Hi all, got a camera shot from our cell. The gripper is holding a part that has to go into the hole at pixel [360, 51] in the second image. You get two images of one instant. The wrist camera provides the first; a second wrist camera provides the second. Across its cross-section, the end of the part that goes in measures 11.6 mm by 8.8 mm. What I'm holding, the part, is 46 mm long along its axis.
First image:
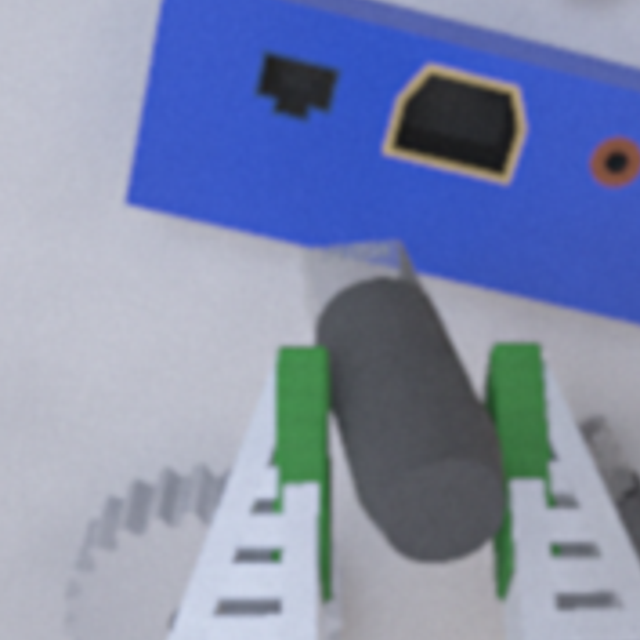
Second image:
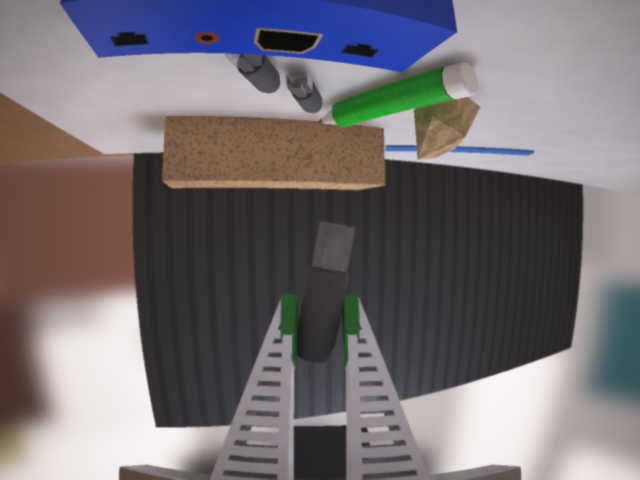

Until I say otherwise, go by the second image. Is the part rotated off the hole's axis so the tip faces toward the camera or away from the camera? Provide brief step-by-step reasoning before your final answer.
Tip at [337, 224]
30 mm back along its center line: [320, 313]
If it were straight, that would be at [336, 313]
The difference has a component of 1.7 px toward the camera
At about 0.8 px/mm, that's 1.7 / 0.8 = 2.1 mm
Its tail end leans asin(2.1 / 30) = 4° that way, so its tip points away from the camera
So: Away
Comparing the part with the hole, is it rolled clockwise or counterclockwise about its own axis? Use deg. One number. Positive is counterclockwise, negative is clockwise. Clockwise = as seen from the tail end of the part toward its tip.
15
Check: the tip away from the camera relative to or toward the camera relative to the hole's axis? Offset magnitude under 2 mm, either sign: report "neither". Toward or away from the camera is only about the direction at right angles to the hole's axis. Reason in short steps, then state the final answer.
The second image: tip at [337, 224], hole at [360, 51]
The first image: tip at [351, 268], hole at [297, 82]
Let g be the gap along the axis, d the offset away from the second image's camera, and s the offset to the right in the second image
s ≈ -8.5 mm
In the second image it looks 54.6 mm out along the axis: 0.89 g + 0.45 d + 0.02 s = 54.6
In the first image it looks 20.0 mm out along the axis: 0.29 g - 0.92 d + 0.26 s = 20.0
Solving: g = 63.6 mm, d = -4.1 mm
So: Toward
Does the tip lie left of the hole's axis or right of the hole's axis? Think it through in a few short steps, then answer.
Tip at [337, 224], hole at [360, 51]
Gap along the axis ≈ 63.5 mm
Pushed straight in, it lands at [336, 45]
Its miss has a component of 23.8 px left
Scale that way ≈ 2.79 px/mm
Offset = 23.8 / 2.79 = 8.5 mm
So: Left
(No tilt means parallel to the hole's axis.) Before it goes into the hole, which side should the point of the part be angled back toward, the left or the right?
It should be angled back toward the left.
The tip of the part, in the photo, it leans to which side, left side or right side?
right
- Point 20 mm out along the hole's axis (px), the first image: [291, 121]
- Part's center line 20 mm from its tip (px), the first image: [385, 357]
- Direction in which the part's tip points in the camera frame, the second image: [0.18, -0.98, -0.01]
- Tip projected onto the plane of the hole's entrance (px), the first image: [353, 103]
